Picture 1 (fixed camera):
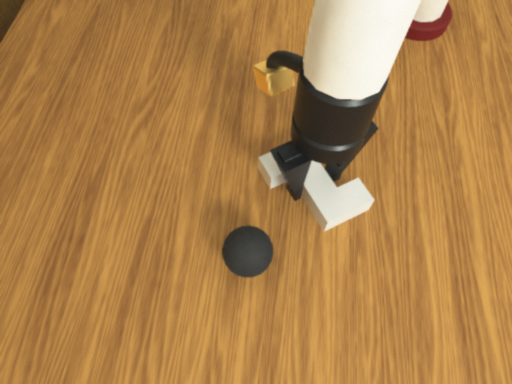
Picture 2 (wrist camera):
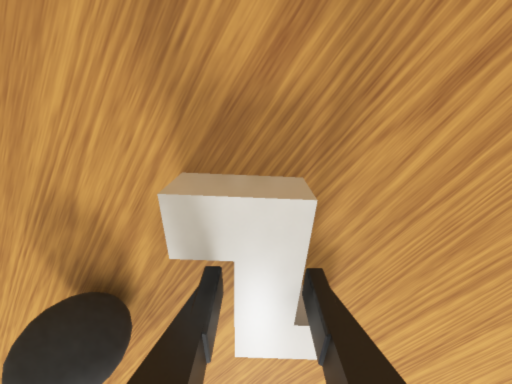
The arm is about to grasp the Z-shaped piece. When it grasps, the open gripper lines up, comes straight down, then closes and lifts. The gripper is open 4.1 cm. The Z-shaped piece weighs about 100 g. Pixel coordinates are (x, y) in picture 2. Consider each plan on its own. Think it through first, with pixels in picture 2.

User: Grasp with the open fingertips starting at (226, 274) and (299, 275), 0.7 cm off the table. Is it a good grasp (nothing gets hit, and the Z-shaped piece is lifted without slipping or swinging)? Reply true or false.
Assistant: Way in: clear.
The fingers overlap it by 1.8 cm from their tips.
Width at the pads: 2.9 cm
Once gripped, the pads press on it head-on.
Weight: about 100 g
Center of mass: (265, 275), 0.5 cm horizontally from the middle of where it's gripped
The pads can hold that.
Answer: true

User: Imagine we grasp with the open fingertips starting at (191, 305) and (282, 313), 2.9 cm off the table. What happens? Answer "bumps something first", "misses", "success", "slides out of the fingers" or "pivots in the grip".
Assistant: Way in: clear.
Between the pads: nothing. They close 0.5 cm short of it.
Answer: misses

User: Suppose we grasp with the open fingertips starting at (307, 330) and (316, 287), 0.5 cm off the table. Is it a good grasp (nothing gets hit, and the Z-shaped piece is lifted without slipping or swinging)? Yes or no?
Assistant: Way in: clear.
The fingers overlap it by 1.9 cm from their tips.
Width at the pads: 2.9 cm
Once gripped, the pads press on it head-on.
Weight: about 100 g
Center of mass: (265, 275), 4.8 cm horizontally from the middle of where it's gripped
The pads can hold that.
Answer: Yes

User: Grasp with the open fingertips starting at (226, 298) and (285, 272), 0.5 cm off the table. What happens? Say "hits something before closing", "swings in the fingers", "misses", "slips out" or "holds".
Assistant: Way in: a finger hits the Z-shaped piece at (297, 286).
Answer: hits something before closing

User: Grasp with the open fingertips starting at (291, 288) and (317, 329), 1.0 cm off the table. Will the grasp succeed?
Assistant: Way in: a finger hits the Z-shaped piece at (272, 308).
Answer: No.

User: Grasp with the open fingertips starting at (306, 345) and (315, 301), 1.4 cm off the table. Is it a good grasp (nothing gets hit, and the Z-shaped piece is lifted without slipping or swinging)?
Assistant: Way in: clear.
The fingers overlap it by 1.0 cm from their tips.
Width at the pads: 2.9 cm
Once gripped, the pads press on it head-on.
Weight: about 100 g
Center of mass: (265, 275), 4.6 cm horizontally from the middle of where it's gripped
The pads can hold that.
Answer: Yes.
